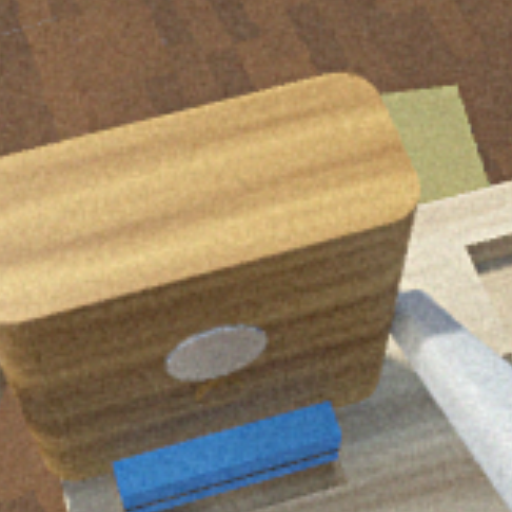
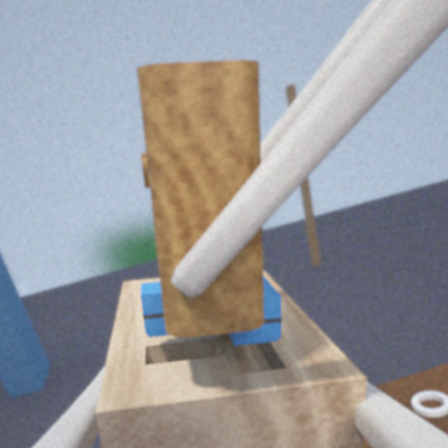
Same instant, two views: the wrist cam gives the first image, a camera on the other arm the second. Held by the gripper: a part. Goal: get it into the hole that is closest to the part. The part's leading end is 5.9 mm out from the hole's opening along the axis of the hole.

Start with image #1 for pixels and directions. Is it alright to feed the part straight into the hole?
Yes. It's lined up and straight, so push it straight in.

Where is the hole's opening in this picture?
(210, 413)

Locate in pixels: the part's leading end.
(204, 395)

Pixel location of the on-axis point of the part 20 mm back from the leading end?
(197, 323)

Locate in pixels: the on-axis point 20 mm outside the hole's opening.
(205, 344)

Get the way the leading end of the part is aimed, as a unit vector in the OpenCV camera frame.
[0.05, 0.52, 0.85]

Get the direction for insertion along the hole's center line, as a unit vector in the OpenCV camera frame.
[0.04, 0.52, 0.85]

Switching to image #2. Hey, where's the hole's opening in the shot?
(208, 348)

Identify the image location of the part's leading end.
(206, 324)

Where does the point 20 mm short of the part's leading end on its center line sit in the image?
(200, 231)

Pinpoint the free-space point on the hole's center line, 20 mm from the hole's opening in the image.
(201, 259)

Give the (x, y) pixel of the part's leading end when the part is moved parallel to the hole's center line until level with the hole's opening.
(208, 349)

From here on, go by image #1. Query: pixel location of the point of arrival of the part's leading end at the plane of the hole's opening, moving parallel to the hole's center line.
(206, 414)
